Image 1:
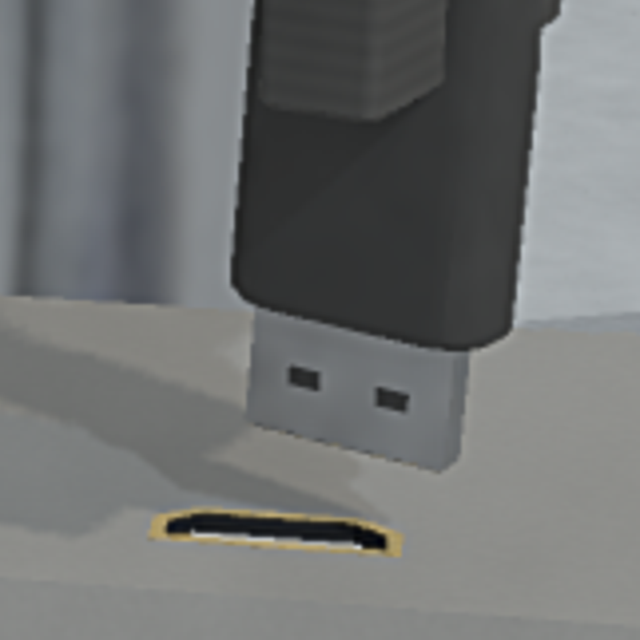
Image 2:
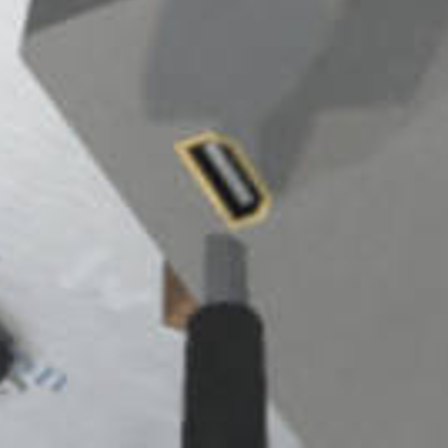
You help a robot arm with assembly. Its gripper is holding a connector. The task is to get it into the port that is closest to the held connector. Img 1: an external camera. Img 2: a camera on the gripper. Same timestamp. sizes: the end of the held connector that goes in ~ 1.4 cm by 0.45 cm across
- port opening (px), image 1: (276,530)
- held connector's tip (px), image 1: (356,439)
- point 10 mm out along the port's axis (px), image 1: (283,388)
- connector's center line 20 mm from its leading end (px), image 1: (383,153)
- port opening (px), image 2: (228,179)
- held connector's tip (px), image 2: (227,269)
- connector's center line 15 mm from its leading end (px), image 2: (226,408)
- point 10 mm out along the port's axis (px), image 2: (231,254)
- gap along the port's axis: 8 mm
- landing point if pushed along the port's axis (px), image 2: (226,211)
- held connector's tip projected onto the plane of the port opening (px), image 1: (351,549)

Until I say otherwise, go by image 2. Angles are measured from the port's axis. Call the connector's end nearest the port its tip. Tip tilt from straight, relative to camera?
4° toward the camera.

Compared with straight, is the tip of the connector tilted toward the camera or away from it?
The tip is tilted 4° toward the camera.

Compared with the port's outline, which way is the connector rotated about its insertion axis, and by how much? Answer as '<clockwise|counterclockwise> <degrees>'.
clockwise 22

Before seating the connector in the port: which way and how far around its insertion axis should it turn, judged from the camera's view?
counterclockwise 22°

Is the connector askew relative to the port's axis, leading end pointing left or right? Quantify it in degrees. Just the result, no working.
right, 2°

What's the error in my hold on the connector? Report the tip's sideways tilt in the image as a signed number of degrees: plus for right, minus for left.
2°

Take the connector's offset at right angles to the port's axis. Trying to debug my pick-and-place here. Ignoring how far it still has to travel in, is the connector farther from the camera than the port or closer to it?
Farther
